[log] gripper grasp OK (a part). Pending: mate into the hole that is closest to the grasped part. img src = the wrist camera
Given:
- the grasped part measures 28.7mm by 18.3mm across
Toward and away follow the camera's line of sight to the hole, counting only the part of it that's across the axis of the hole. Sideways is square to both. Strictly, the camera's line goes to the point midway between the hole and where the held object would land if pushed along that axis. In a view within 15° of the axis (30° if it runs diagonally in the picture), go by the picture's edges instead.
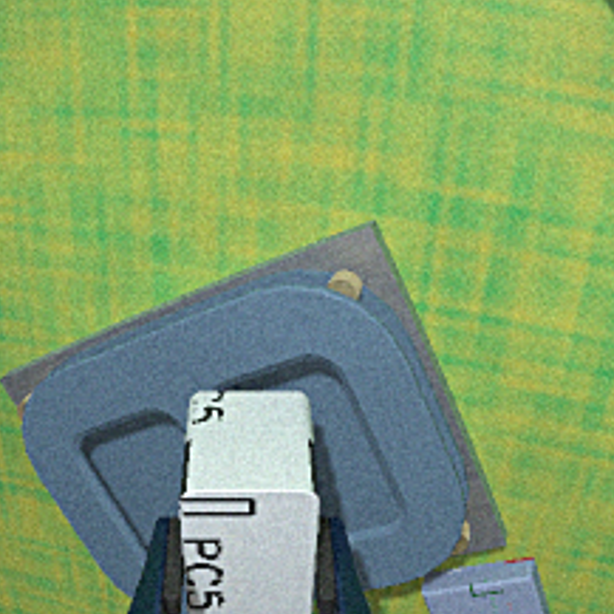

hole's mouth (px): x=308, y=460
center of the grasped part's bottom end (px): x=249, y=465
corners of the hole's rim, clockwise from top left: x=206, y=395, x=326, y=355, x=406, y=523, x=292, y=548
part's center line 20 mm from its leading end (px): x=249, y=552
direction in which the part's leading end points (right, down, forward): [0.00, -0.67, 0.74]
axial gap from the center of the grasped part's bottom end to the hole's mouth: 6 mm
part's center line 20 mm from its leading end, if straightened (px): x=207, y=541
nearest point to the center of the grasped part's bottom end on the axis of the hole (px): x=298, y=481
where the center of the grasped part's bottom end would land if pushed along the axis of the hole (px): x=261, y=444
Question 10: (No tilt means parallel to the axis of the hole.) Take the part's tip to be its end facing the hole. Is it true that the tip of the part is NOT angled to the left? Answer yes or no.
no
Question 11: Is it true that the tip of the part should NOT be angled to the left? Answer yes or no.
yes
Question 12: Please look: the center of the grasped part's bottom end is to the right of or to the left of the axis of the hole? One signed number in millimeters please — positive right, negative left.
-8
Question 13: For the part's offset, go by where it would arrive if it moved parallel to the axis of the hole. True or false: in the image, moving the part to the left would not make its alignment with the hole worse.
False
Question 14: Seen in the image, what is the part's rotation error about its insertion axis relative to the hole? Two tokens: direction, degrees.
clockwise 29
